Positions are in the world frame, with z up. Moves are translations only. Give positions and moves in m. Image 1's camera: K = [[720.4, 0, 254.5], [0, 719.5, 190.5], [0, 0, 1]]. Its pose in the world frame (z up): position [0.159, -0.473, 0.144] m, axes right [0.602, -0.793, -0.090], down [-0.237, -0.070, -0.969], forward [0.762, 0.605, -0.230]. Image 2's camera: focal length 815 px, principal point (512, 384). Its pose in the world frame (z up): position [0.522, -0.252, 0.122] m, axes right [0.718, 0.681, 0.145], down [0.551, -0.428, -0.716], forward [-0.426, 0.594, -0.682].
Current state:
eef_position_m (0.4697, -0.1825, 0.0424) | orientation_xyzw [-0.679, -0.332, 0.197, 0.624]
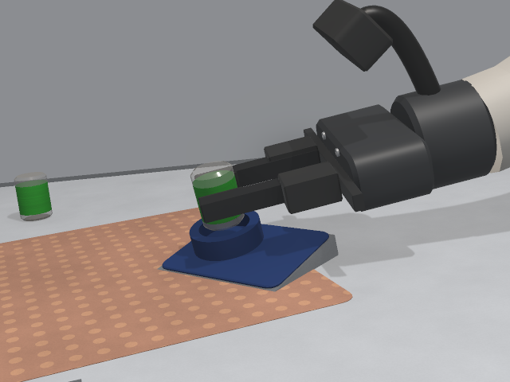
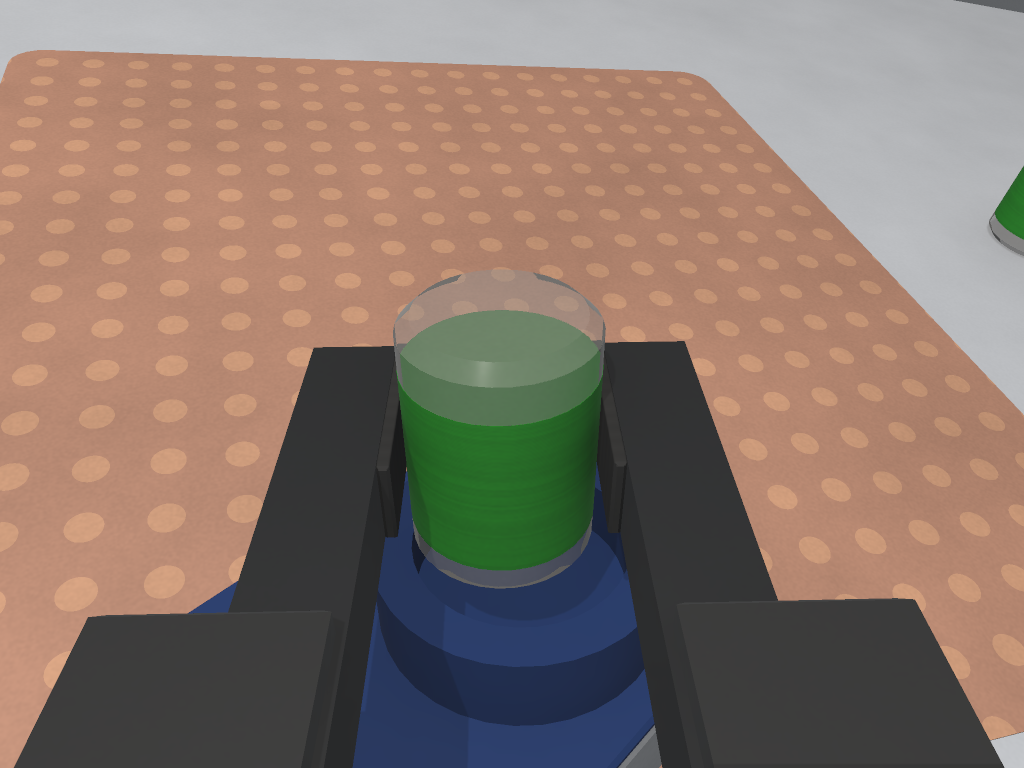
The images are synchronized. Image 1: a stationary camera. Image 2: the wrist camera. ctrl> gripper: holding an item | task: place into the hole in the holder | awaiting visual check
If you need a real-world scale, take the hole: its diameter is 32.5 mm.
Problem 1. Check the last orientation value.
[-0.679, -0.332, 0.197, 0.624]
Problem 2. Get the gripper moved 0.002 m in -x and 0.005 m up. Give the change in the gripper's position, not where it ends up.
(-0.0020, 0.0000, 0.0050)
